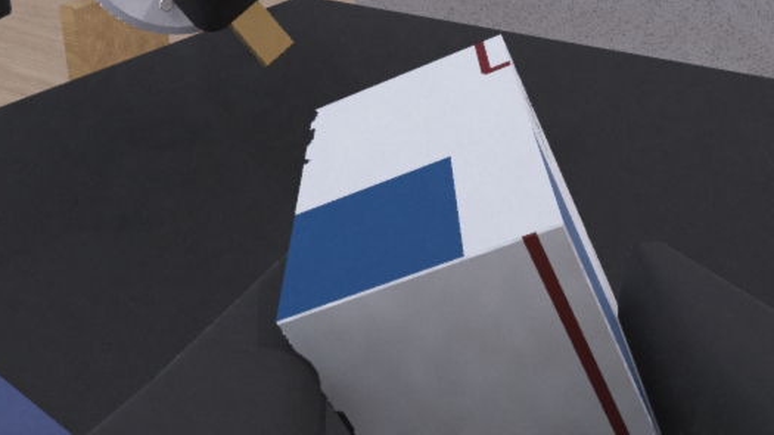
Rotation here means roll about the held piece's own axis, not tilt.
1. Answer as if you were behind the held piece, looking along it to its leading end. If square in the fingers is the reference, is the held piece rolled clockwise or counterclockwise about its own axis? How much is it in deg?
25° counterclockwise
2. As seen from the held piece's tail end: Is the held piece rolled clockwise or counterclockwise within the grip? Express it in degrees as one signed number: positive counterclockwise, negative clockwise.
25
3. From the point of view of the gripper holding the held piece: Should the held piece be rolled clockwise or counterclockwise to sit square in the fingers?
Clockwise
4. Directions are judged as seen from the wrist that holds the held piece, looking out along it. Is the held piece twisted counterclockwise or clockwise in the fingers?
Counterclockwise
